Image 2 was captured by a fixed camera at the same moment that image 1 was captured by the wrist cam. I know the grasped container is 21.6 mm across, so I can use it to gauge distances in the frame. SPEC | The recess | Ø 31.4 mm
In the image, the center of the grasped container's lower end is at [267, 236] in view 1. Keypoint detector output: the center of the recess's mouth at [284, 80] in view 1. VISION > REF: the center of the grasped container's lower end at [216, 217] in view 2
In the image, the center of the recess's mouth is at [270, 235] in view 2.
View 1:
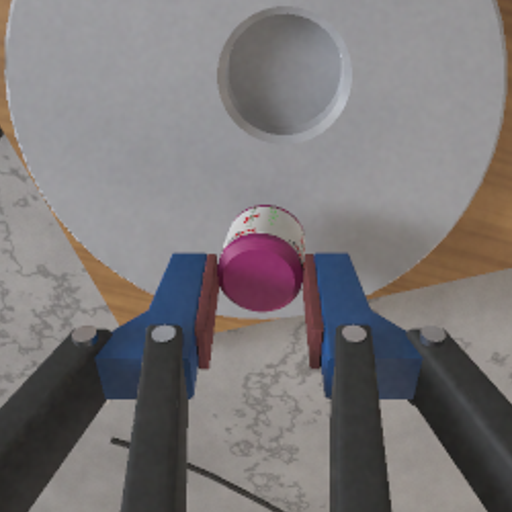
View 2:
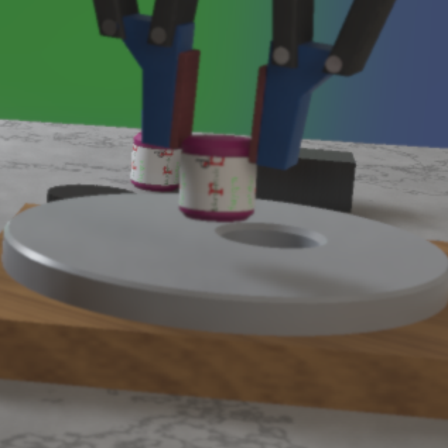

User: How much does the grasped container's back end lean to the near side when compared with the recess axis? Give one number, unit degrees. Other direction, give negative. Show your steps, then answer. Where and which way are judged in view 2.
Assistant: If it were straight, the grasped container would be seen about 78° from end-on
It's seen about 82° from end-on
Its back end leans 82 - 78 = 4° to the far side, so its leading end points to the near side
Final answer: -4
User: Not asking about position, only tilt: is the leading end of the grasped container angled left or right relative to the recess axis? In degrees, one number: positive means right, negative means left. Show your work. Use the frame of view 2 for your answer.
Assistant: Leading end at [216, 217]
20 mm back along its center line: [219, 148]
If it were straight, that would be at [221, 149]
The difference has a component of 2.7 px left
At about 3.52 px/mm, that's 2.7 / 3.52 = 0.8 mm
Its back end leans asin(0.8 / 20) = 2° that way, so its leading end points right
Final answer: 2
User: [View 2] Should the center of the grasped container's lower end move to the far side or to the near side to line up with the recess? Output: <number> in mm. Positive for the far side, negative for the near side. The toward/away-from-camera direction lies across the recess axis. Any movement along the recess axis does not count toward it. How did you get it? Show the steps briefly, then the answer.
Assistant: View 2: leading end at [216, 217], recess at [270, 235]
View 1: leading end at [267, 236], recess at [284, 80]
Let g be the gap along the axis, d the offset away from view 2's camera, and s the offset to the right in view 2
s ≈ -16.7 mm
In view 2 it looks 3.5 mm out along the axis: 0.98 g + 0.21 d = 3.5
In view 1 it looks 42.3 mm out along the axis: 0.24 g - 0.92 d - 0.32 s = 42.3
Solving: g = 11.5 mm, d = -37.2 mm
Final answer: 37.2
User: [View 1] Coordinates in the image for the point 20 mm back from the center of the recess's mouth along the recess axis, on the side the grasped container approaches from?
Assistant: [283, 101]
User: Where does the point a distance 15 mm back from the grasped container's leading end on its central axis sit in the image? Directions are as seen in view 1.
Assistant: [262, 263]
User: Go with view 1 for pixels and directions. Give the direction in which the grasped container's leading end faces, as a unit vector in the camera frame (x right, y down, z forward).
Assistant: [0.09, -0.48, 0.87]
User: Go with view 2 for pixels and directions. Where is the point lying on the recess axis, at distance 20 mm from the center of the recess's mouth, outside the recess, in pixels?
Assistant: [276, 172]
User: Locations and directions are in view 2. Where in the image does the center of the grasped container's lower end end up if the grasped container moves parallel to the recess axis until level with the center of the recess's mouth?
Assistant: [212, 257]
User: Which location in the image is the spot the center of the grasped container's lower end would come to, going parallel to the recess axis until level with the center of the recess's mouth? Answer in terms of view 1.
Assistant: [268, 216]
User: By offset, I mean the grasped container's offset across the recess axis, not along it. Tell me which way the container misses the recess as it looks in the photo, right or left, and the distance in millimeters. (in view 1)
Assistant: Left, 2.2 millimeters
